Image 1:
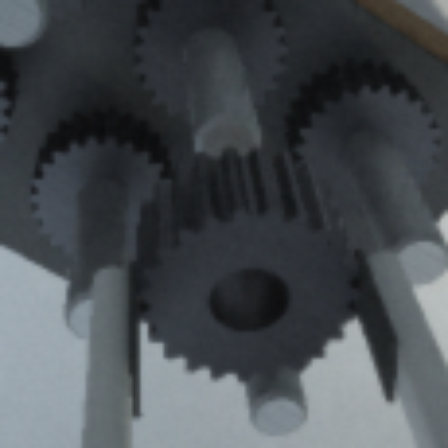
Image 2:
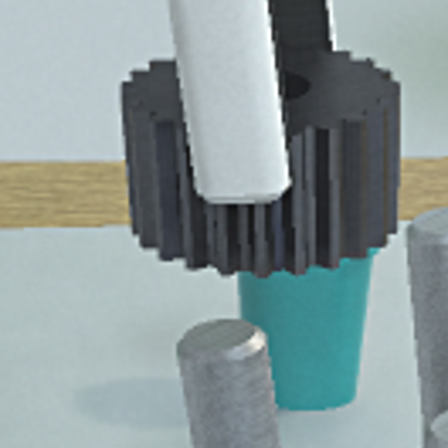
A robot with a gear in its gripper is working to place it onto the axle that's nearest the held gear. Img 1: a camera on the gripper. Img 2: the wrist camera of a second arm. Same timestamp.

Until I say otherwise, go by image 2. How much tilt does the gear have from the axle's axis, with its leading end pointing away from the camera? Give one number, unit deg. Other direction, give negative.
1
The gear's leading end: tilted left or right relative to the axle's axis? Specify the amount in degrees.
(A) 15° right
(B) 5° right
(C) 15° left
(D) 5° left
D
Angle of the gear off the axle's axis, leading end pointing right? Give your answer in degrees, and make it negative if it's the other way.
-5
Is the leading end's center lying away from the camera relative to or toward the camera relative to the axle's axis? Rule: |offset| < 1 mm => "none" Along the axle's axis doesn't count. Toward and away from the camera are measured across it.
toward
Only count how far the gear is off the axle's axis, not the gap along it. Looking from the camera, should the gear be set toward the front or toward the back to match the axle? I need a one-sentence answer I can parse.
It should be set toward the back.
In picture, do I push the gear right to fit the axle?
No
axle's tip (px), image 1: (228, 147)
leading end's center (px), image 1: (238, 231)
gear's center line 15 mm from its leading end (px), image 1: (246, 285)
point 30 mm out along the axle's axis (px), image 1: (244, 227)
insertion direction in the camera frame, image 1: [-0.01, -0.42, 0.91]
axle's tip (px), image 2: (219, 334)
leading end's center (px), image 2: (265, 221)
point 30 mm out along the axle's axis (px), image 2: (188, 130)
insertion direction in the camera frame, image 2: [0.08, 0.81, 0.58]
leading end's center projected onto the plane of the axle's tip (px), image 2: (280, 332)
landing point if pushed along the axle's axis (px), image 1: (229, 187)
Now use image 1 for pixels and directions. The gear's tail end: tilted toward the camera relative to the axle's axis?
no
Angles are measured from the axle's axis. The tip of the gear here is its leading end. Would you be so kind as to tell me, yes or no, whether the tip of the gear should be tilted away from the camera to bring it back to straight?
Yes
